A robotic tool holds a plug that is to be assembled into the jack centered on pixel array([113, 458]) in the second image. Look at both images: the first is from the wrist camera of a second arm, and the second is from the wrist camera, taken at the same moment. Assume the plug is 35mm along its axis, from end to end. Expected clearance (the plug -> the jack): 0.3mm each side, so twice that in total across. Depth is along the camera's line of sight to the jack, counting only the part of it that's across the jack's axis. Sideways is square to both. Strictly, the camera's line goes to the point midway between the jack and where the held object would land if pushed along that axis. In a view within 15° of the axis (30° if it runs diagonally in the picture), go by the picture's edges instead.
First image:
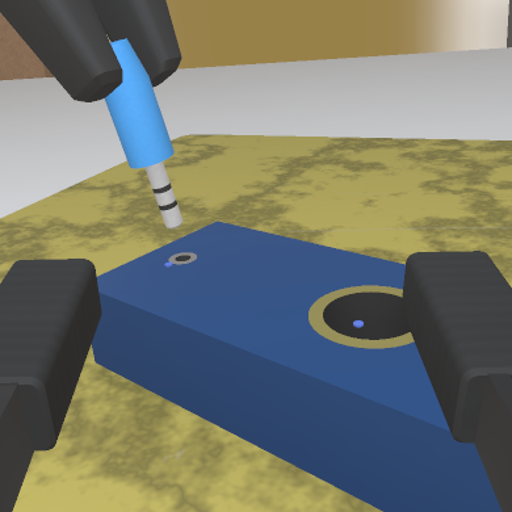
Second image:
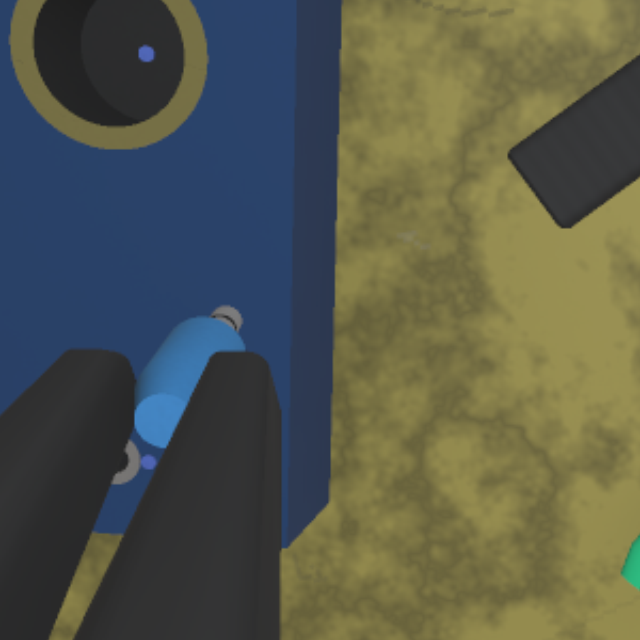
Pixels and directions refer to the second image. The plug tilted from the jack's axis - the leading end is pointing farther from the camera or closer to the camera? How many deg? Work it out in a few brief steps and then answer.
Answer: Leading end at (227, 318)
30 mm back along its center line: (175, 402)
If it were straight, that would be at (125, 370)
The difference has a component of 21.5 px closer to the camera
At about 9.58 px/mm, that's 21.5 / 9.58 = 2.2 mm
Its back end leans asin(2.2 / 30) = 4° that way, so its leading end points farther from the camera
Final answer: 4 deg farther
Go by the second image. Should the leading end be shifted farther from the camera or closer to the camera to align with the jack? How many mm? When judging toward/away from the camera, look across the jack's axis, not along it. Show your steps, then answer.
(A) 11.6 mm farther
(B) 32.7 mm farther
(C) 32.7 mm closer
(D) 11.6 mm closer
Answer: The second image: leading end at (227, 318), jack at (113, 458)
The first image: leading end at (175, 225), jack at (183, 258)
Let g be the gap along the axis, d the offset away from the second image's camera, and s the offset downward in the second image
s ≈ -8.0 mm
In the second image it looks -19.6 mm out along the axis: 0.46 g + 0.89 d + 0.04 s = -19.6
In the first image it looks 6.4 mm out along the axis: 0.92 g + 0.38 d + 0.1 s = 6.4
Solving: g = 21.3 mm, d = -32.7 mm
Final answer: B
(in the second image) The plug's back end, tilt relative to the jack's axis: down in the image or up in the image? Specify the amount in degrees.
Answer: 10 deg down
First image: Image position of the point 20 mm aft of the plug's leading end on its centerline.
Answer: (141, 128)
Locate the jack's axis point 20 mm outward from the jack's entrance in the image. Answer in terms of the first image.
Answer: (173, 183)
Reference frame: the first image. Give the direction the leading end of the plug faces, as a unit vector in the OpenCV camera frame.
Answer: [0.26, 0.88, 0.39]
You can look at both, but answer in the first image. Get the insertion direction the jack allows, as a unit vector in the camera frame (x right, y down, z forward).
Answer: [0.08, 0.93, 0.35]
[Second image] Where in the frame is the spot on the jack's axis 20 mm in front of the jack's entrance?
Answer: (46, 501)
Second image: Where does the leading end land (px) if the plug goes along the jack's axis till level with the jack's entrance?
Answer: (281, 291)
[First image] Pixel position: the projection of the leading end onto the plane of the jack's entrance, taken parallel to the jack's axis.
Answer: (188, 322)
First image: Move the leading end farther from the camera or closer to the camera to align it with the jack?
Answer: farther
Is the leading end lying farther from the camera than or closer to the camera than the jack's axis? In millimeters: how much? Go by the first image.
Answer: 33.9 mm closer
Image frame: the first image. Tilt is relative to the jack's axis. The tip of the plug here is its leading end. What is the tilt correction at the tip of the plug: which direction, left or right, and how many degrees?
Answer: Left, 11°
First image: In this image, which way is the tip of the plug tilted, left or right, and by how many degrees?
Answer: Right, 11 degrees
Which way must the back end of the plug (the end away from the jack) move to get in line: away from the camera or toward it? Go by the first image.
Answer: Away from the camera
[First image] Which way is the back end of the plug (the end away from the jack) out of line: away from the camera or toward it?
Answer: Toward it
